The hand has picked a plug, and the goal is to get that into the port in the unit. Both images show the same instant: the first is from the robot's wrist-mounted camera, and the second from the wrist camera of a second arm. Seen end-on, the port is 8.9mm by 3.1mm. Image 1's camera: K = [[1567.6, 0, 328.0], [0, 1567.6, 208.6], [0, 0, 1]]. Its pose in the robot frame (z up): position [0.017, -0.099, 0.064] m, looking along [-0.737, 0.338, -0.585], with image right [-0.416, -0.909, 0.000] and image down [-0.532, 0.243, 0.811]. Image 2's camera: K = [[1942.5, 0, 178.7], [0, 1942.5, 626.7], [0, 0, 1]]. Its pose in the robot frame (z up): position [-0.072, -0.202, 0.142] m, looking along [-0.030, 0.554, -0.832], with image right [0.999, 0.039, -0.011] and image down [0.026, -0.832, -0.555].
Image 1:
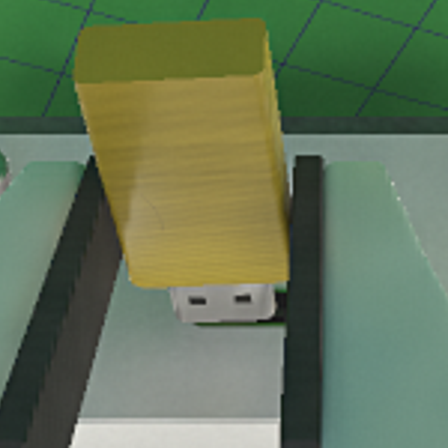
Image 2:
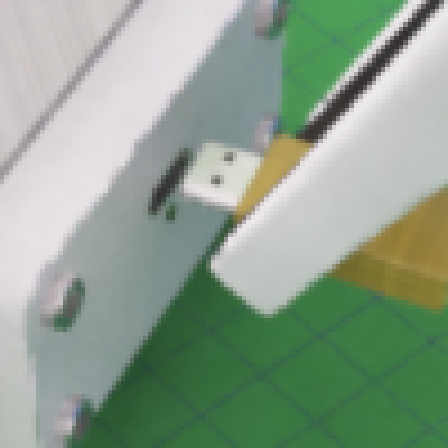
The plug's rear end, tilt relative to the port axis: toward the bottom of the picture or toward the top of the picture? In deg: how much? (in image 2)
1 degree up

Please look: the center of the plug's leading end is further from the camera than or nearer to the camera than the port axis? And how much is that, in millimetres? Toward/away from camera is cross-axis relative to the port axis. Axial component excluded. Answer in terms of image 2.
0 mm

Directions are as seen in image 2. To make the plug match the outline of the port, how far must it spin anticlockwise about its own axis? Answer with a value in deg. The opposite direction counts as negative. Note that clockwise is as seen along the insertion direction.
0

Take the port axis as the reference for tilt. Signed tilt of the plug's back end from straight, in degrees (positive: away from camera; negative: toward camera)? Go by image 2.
+5°

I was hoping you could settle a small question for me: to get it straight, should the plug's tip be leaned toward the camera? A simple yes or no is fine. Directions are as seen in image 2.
No
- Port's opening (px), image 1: (243, 307)
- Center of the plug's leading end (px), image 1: (225, 310)
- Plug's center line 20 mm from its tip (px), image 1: (191, 151)
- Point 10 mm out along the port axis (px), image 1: (237, 239)
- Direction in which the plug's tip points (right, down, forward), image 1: [0.07, 0.62, 0.78]
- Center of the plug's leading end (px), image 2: (193, 168)
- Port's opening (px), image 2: (169, 181)
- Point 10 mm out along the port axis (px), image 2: (253, 210)
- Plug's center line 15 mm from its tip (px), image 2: (324, 211)
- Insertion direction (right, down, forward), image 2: [-0.89, -0.37, 0.26]
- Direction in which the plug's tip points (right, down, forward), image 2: [-0.92, -0.34, 0.18]
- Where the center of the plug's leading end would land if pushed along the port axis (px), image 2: (174, 161)
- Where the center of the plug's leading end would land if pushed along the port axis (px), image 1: (227, 325)

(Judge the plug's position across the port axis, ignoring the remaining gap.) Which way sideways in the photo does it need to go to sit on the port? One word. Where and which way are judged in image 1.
right

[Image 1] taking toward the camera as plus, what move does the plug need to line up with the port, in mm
-2 mm

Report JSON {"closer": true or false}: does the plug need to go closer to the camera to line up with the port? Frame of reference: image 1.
{"closer": false}

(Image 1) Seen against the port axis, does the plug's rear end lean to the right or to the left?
Left

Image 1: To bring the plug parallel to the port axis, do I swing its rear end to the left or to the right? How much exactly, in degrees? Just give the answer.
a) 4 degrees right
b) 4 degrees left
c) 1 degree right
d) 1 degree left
a
